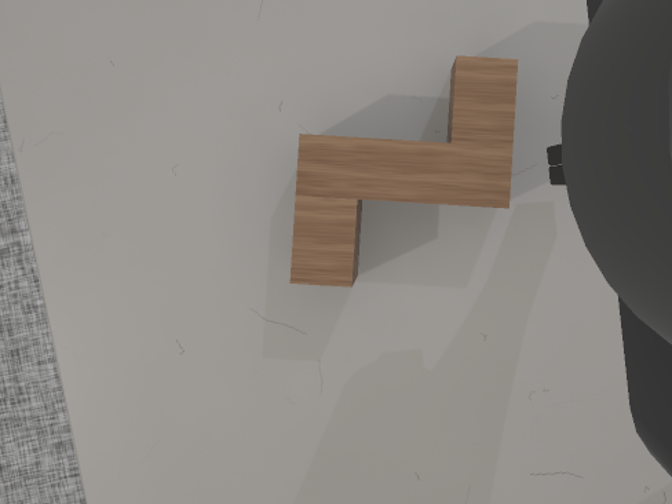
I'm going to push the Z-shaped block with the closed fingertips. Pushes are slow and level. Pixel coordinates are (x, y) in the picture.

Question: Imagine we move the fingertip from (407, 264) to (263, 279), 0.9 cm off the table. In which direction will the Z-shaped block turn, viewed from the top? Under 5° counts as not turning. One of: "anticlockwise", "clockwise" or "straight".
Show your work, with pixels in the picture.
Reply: In the picture, it goes mostly left.
The center of mass is at (404, 171).
The push's line passes below the center of mass.
Pushing left, below the center of mass, turns it clockwise.
Answer: clockwise
